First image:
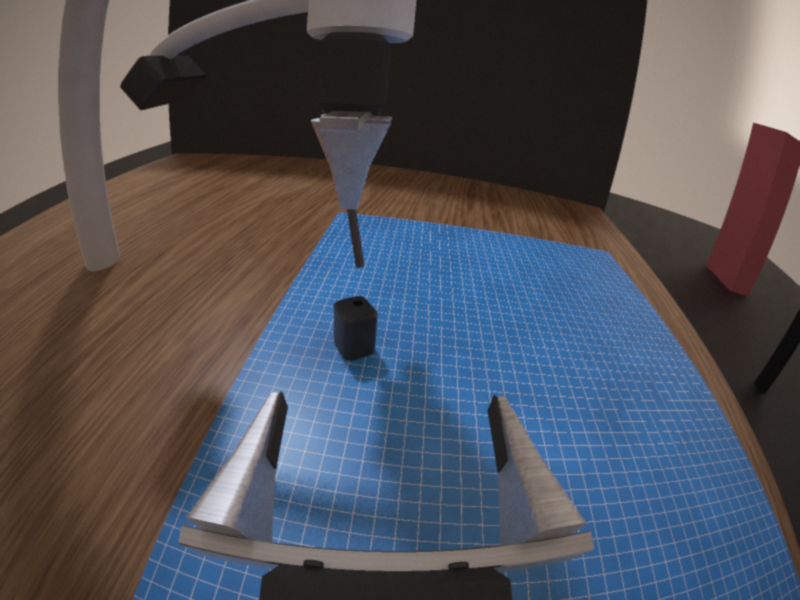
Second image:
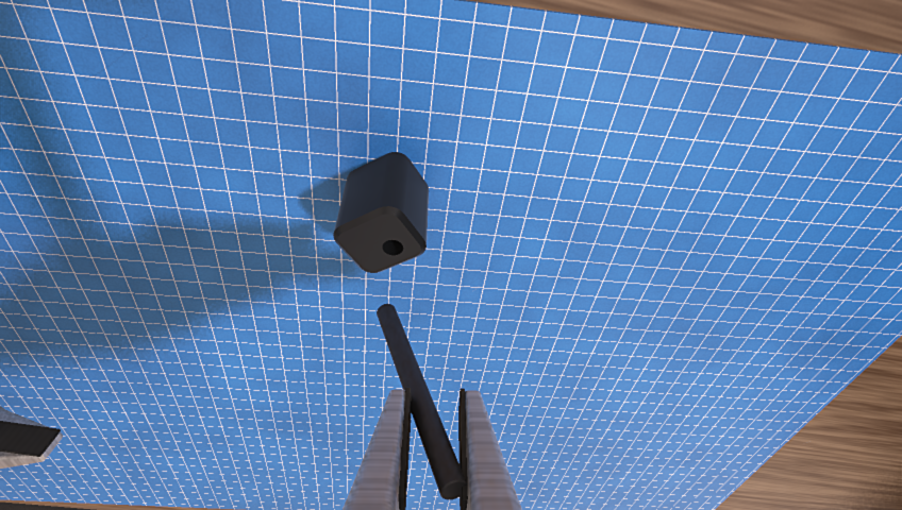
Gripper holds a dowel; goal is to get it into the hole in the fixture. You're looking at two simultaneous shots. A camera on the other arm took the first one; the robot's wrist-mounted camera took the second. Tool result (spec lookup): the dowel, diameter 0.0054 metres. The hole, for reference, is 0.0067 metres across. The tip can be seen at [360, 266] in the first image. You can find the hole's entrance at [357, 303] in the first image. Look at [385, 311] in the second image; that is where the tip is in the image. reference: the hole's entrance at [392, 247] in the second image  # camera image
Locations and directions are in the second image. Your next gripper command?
Swing the dowel's rear end 16 degrees left and 15 degrees farther from the camera, pivoting on its tip. Shift the dowel 1 mm closer to the camera. Then guide it straight in.
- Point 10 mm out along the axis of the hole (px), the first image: [358, 289]
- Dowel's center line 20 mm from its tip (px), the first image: [355, 233]
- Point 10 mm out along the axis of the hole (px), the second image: [390, 270]
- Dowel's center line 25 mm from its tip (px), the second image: [408, 369]
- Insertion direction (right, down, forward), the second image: [-0.01, -0.67, 0.74]
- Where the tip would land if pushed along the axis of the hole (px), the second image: [392, 248]
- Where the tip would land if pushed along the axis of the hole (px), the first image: [358, 303]
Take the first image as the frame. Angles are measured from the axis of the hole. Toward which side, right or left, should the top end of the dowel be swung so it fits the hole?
right
